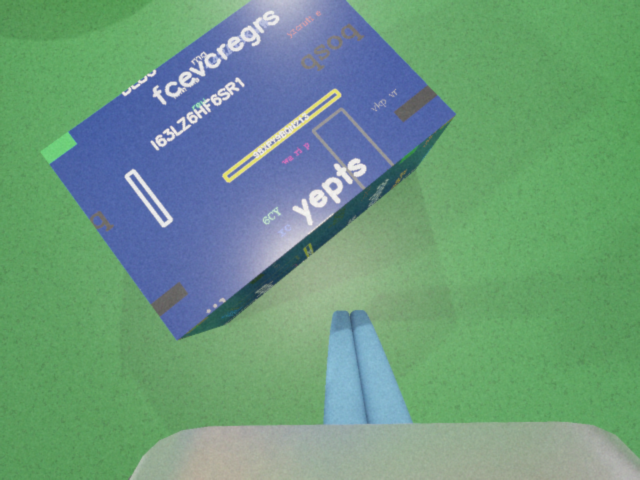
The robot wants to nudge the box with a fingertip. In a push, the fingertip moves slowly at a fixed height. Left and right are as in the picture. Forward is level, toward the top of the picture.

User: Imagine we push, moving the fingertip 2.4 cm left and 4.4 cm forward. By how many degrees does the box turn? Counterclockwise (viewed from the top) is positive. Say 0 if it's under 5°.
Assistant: 0

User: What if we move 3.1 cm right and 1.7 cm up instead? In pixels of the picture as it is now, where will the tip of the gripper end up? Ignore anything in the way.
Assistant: (437, 323)

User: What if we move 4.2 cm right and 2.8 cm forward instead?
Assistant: (445, 255)
